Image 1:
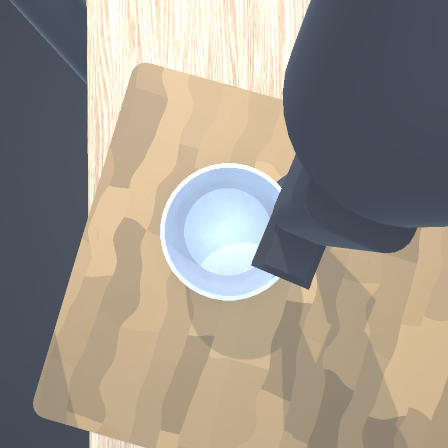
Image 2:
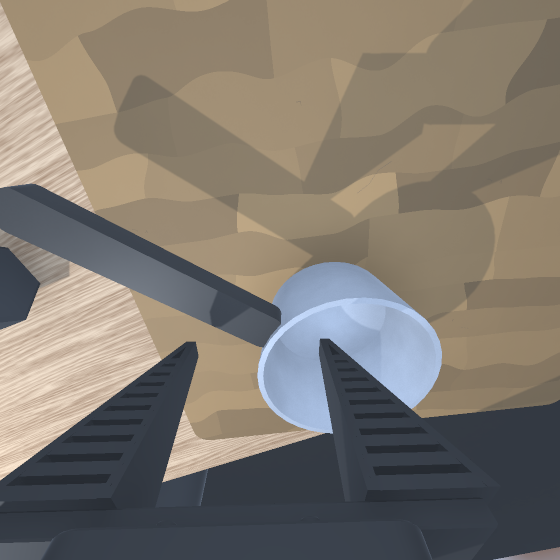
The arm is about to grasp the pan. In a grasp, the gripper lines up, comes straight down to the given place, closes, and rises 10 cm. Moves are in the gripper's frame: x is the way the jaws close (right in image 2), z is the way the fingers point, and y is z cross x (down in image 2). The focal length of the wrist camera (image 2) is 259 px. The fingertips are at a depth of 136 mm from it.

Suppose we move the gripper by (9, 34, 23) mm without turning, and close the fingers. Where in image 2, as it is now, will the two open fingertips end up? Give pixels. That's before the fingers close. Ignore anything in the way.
(227, 364) and (324, 362)

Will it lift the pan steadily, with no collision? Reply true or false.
true
